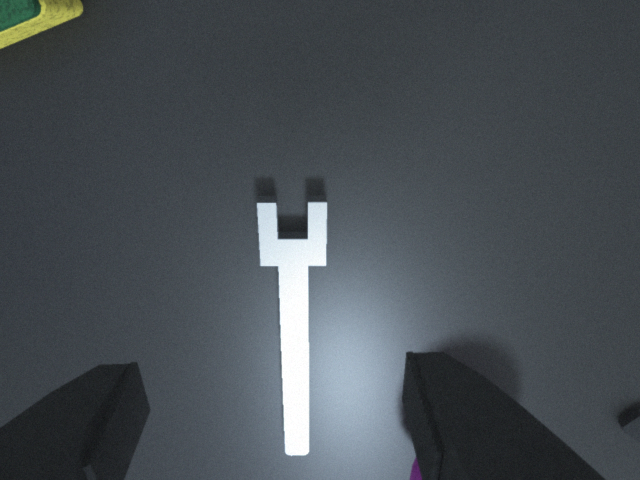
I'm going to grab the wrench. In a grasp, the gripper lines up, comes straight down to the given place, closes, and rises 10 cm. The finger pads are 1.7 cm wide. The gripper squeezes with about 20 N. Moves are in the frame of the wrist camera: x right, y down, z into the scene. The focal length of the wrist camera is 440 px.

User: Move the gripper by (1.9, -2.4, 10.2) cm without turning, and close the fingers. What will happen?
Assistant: A finger hits the wrench on the way in.

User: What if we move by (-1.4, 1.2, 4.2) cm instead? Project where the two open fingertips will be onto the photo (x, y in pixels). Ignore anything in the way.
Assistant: (152, 379) and (339, 372)

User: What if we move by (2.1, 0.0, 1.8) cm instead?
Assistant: (240, 365) and (461, 356)

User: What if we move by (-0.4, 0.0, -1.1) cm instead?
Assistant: (106, 402) and (393, 390)

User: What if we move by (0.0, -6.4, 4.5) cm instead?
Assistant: (196, 161) and (379, 156)
